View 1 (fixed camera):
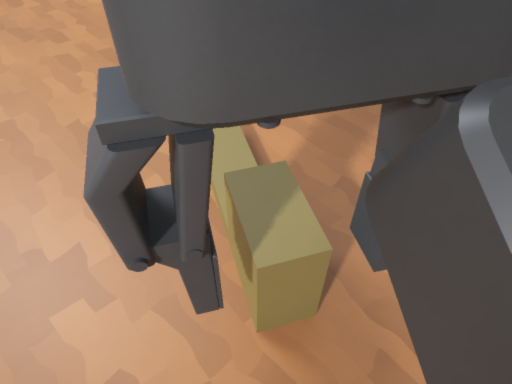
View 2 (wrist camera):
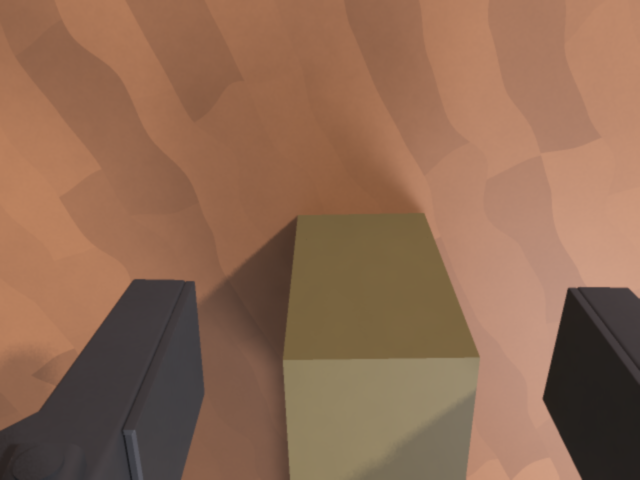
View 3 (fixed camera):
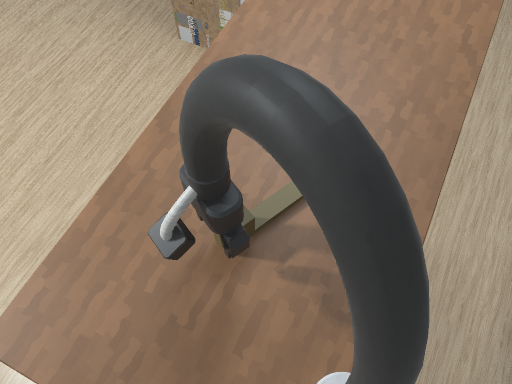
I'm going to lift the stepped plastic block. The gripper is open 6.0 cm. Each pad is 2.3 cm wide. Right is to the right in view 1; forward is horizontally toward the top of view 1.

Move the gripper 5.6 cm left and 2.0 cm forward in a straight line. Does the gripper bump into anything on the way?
Yes.
